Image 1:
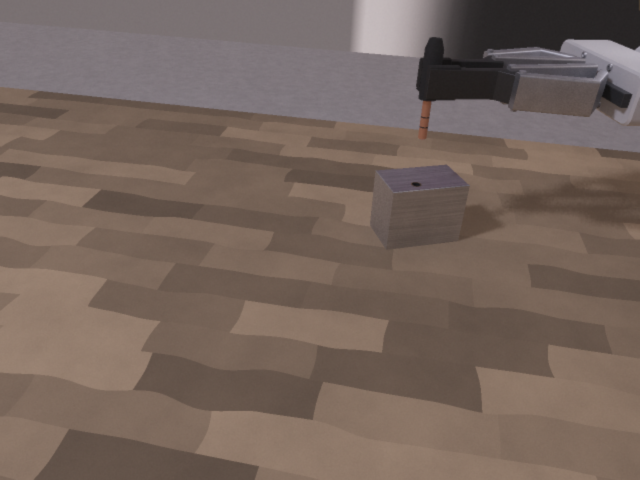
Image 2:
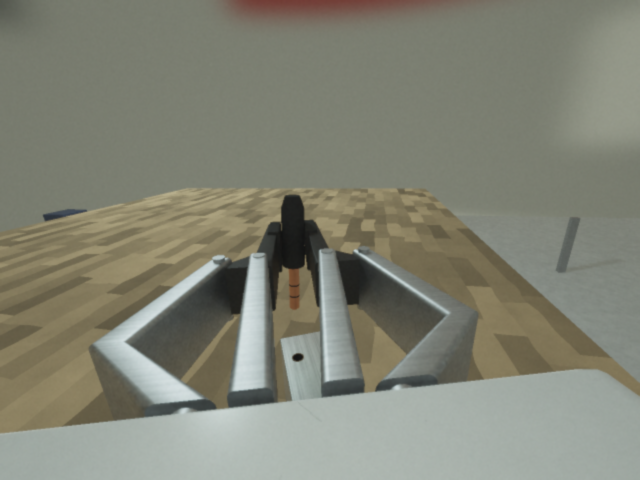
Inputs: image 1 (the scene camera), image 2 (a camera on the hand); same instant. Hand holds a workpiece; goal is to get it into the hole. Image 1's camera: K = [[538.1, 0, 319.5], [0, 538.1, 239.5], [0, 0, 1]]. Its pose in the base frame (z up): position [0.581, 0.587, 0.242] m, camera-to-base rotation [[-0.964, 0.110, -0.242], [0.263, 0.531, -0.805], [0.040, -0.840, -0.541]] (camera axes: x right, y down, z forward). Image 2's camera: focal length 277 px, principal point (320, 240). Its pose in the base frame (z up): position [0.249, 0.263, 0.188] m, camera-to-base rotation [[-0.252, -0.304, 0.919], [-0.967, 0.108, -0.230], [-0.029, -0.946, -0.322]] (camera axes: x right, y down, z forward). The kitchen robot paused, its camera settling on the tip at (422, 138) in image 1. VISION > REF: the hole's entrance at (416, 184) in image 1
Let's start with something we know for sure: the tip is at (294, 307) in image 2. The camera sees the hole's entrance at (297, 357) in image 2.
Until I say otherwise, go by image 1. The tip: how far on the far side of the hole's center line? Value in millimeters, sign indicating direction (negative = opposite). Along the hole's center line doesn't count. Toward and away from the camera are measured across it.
-0.2

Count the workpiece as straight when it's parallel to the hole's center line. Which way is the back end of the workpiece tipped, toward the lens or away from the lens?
Away from the lens

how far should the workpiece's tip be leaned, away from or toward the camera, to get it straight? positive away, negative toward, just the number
+2°

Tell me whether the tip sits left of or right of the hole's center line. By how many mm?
0.8 mm left
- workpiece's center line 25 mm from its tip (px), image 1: (426, 105)
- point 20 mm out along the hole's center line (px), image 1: (419, 161)
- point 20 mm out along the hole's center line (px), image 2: (296, 332)
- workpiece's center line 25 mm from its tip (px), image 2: (293, 272)
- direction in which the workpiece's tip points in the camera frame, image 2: [-0.01, 0.95, 0.32]
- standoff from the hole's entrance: 38.1 mm
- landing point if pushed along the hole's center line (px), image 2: (297, 356)
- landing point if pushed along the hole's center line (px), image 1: (415, 184)
